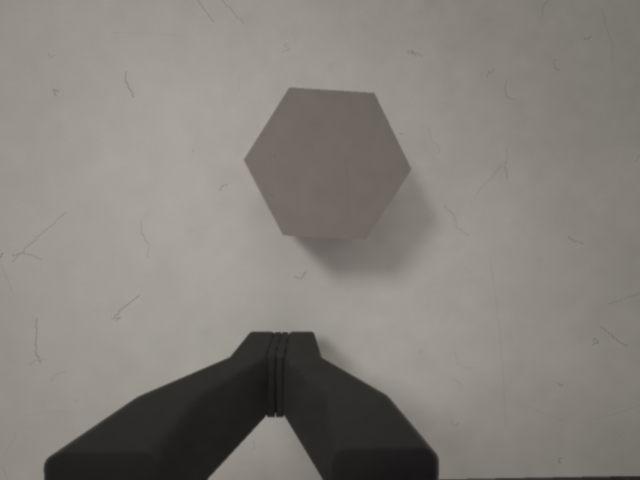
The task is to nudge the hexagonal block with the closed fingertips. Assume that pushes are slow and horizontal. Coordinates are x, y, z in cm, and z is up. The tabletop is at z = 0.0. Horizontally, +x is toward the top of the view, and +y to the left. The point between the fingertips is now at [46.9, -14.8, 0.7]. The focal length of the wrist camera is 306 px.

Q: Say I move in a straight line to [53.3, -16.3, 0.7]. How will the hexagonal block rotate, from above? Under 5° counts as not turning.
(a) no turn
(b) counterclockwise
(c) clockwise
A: a

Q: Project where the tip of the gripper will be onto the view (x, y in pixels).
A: [325, 177]

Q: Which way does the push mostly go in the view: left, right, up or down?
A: up

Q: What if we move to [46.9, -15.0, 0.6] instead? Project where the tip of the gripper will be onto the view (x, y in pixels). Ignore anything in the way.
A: [289, 355]
